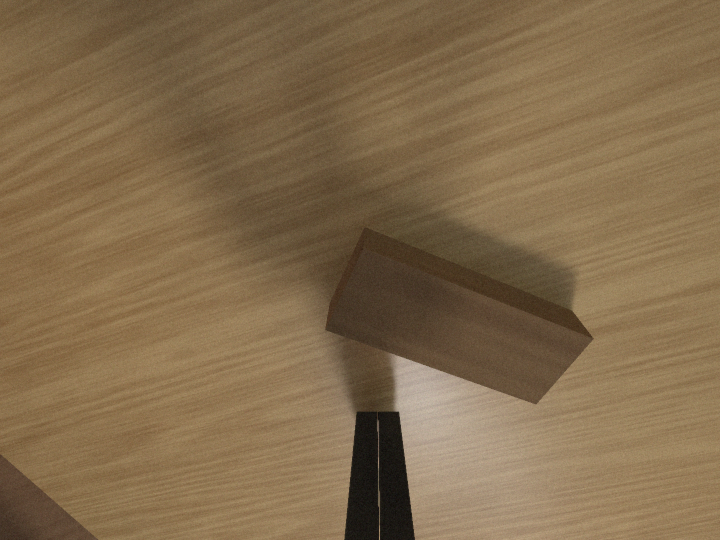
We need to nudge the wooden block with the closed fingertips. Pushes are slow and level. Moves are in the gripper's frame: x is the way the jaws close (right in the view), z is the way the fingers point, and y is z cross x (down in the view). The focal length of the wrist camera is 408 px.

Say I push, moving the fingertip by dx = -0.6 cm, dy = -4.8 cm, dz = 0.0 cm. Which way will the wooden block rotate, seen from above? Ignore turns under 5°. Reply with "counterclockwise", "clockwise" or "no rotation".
clockwise

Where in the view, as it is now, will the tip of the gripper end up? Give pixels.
(353, 300)

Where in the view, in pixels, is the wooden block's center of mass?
(454, 319)

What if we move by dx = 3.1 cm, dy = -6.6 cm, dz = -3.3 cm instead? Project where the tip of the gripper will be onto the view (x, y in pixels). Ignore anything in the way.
(572, 315)
